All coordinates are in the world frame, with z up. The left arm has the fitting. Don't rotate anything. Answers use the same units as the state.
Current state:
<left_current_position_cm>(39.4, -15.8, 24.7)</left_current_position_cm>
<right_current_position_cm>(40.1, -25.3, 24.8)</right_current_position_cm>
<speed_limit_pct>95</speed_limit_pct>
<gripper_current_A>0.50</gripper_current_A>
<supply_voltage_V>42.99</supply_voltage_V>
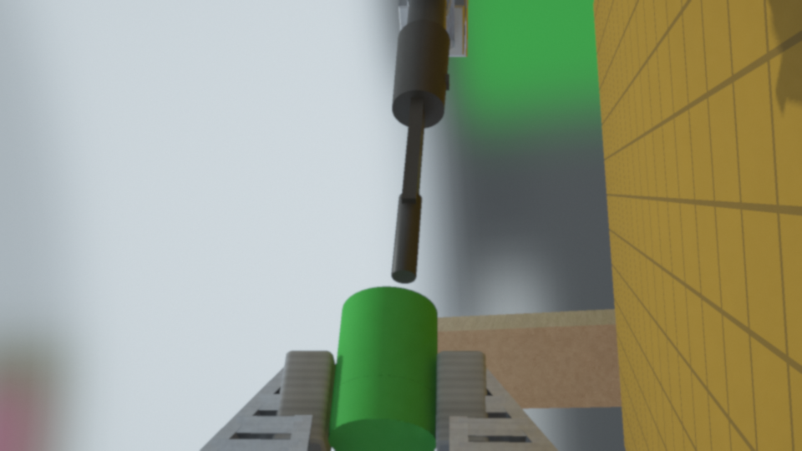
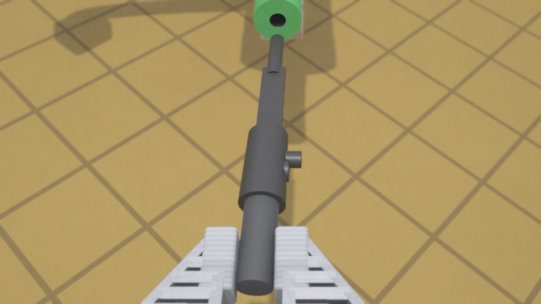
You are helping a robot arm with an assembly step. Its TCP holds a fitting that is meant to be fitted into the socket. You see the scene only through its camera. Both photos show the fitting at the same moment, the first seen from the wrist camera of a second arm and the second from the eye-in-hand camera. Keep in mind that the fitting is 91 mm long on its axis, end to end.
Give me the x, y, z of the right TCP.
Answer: (40.1, -25.3, 24.8)
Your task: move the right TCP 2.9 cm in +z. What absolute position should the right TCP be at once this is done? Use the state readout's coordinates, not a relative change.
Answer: (40.1, -25.3, 27.7)
